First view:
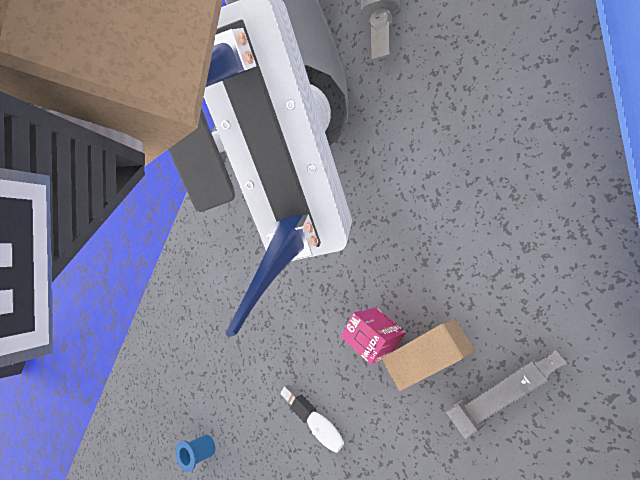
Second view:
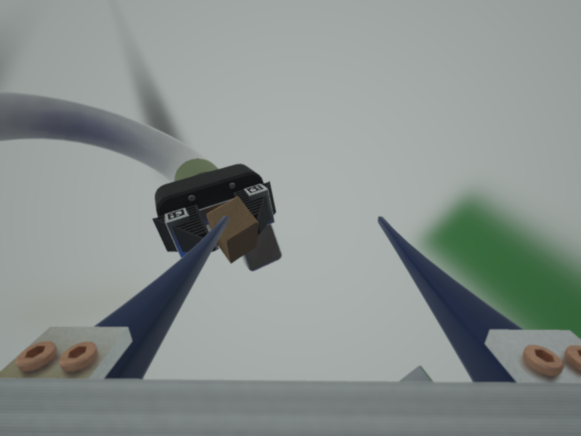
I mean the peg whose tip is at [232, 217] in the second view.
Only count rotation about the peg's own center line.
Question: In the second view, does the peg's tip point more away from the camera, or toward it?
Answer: toward
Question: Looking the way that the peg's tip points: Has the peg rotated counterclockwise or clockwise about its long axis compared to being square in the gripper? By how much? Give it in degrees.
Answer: 12° clockwise
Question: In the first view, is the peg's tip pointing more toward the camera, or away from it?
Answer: away
